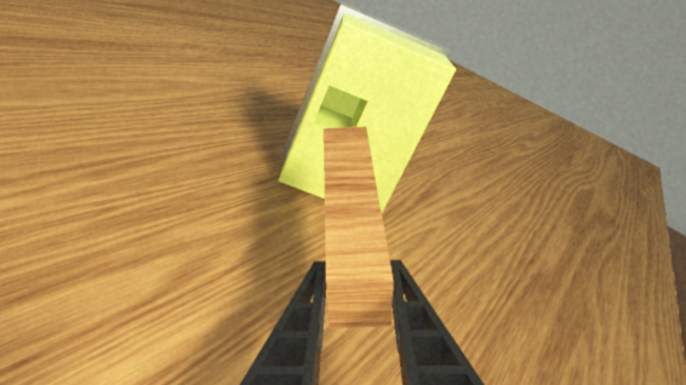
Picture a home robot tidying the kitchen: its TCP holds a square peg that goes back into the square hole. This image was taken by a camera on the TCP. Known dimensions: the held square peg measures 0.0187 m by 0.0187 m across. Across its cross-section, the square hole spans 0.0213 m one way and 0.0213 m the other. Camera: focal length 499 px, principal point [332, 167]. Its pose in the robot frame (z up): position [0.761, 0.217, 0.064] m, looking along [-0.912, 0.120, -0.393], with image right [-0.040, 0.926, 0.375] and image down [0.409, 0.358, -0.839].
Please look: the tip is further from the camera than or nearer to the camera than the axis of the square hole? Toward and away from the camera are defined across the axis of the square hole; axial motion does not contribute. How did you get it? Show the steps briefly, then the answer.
Tip at [345, 145], square hole at [340, 111]
Gap along the axis ≈ 37.9 mm
Pushed straight in, it lands at [346, 118]
Its miss has a component of 6.0 px further from the camera
Scale that way ≈ 1.88 px/mm
Offset = 6.0 / 1.88 = 3.2 mm
So: further
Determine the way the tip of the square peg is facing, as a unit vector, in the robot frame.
[-0.98, -0.12, 0.13]
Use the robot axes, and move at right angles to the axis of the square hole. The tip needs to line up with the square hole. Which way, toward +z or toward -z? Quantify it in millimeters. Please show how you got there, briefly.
Move to the right ≈ -3.3 mm, along [0.00, 0.94, 0.33]
Move further from the camera ≈ -3.2 mm, along [0.00, 0.33, -0.94]
z: -3.3 × 0.33 + -3.2 × -0.94 = 1.9 mm
So: +z, 1.9 mm
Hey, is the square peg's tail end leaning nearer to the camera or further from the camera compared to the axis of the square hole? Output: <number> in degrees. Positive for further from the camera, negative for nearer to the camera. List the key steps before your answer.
Tip at [345, 145]
50 mm back along its center line: [352, 218]
If it were straight, that would be at [343, 198]
The difference has a component of 20.2 px further from the camera
At about 2.49 px/mm, that's 20.2 / 2.49 = 8.1 mm
Its tail end leans asin(8.1 / 50) = 9° that way, so its tip points nearer to the camera
So: 9
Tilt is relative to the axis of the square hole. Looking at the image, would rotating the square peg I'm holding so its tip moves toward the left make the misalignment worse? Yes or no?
Yes
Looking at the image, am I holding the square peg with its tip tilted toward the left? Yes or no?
Yes
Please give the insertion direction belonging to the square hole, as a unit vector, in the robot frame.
[-1.00, 0.00, 0.00]
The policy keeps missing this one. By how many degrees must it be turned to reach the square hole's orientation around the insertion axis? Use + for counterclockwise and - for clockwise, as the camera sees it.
-24°
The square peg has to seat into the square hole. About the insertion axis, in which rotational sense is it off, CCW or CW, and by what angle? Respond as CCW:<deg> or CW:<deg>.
CCW:24
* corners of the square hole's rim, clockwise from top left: [328, 84], [368, 100], [351, 137], [313, 122]
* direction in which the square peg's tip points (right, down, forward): [-0.03, -0.55, 0.83]
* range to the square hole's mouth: 25.4 cm
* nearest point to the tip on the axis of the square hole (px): [338, 138]
